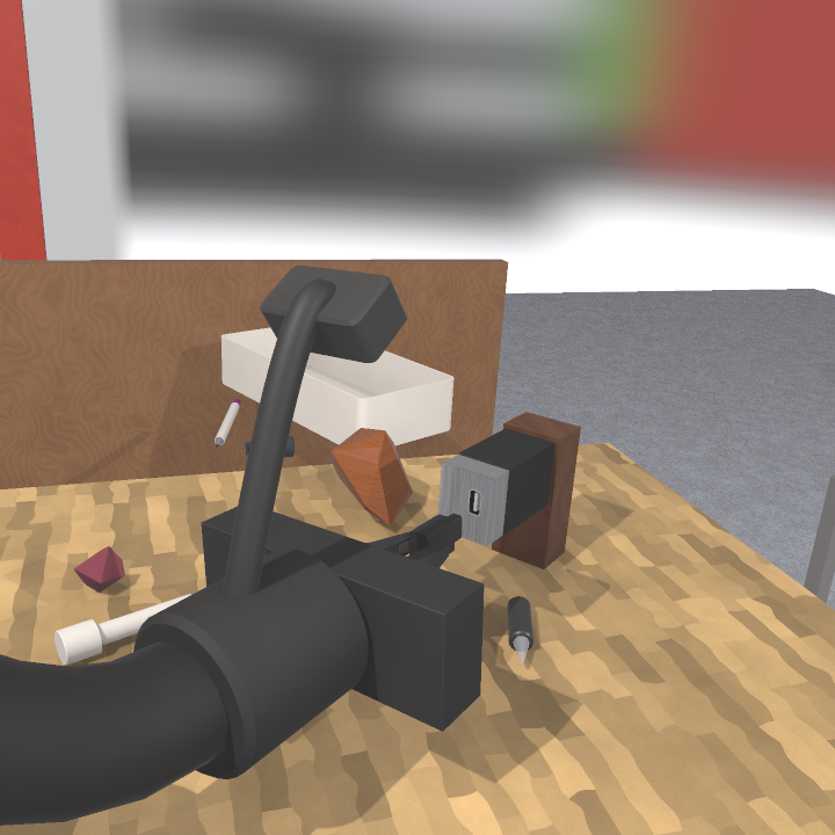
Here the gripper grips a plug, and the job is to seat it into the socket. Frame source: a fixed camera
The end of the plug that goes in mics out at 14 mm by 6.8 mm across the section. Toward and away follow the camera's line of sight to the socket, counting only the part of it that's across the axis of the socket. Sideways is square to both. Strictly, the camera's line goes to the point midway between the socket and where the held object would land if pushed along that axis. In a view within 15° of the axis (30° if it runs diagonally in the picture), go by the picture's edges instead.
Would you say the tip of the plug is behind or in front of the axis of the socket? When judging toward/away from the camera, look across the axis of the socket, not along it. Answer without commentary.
In front
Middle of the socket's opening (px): [474, 502]
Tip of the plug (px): [457, 525]
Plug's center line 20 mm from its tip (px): [435, 539]
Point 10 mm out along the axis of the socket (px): [465, 508]
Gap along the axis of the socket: 26.3 mm
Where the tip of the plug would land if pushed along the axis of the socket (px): [482, 509]
